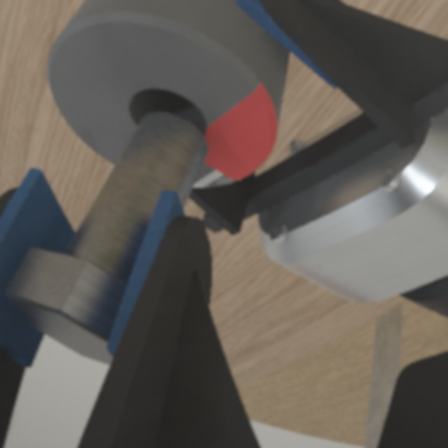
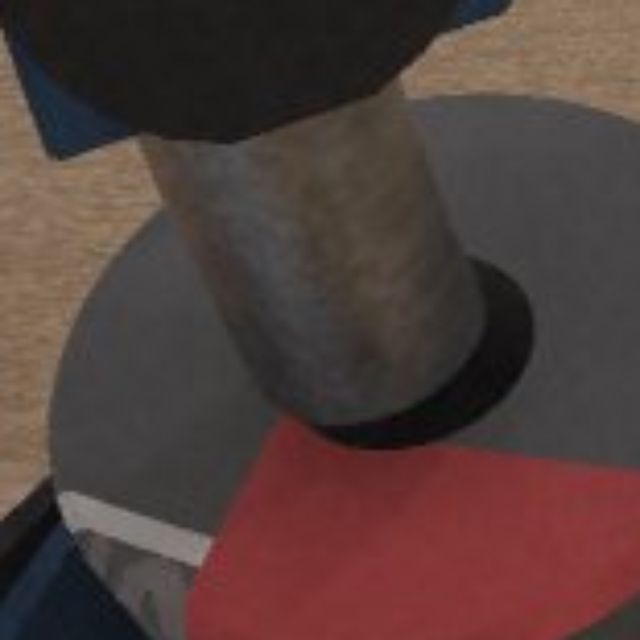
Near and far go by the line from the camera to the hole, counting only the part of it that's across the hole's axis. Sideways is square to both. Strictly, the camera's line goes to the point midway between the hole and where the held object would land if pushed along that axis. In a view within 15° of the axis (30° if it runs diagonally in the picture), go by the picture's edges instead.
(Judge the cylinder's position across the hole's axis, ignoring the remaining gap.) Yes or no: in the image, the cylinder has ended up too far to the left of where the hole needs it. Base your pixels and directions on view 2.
Yes
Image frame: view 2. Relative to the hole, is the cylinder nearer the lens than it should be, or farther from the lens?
Nearer
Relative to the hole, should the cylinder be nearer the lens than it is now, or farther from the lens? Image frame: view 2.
Farther
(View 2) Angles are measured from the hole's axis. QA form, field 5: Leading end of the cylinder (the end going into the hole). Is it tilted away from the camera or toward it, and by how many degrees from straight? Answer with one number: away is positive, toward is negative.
-6.8°
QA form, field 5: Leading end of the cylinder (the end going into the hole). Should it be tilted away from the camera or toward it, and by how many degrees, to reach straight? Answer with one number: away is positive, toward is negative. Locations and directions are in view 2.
6.8°
